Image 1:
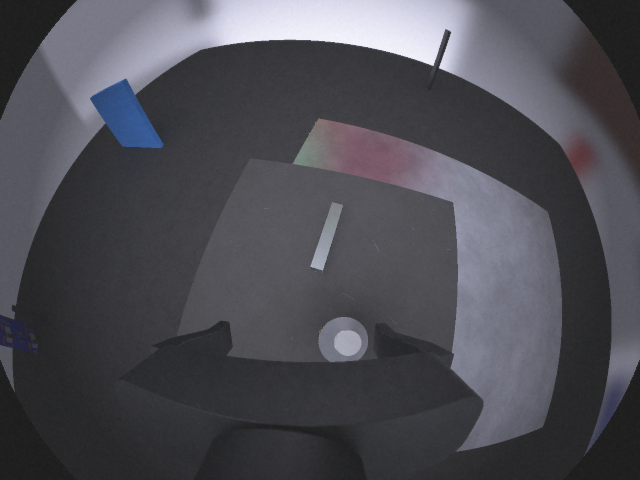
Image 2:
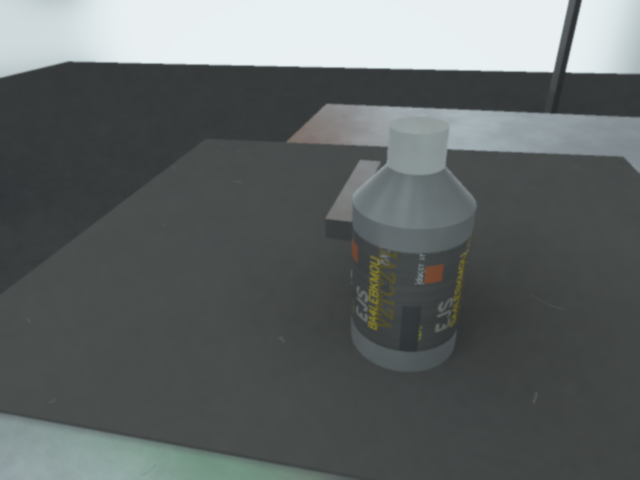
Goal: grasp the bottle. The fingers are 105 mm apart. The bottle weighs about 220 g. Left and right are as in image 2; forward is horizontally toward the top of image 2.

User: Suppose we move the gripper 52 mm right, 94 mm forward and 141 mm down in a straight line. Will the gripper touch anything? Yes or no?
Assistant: No
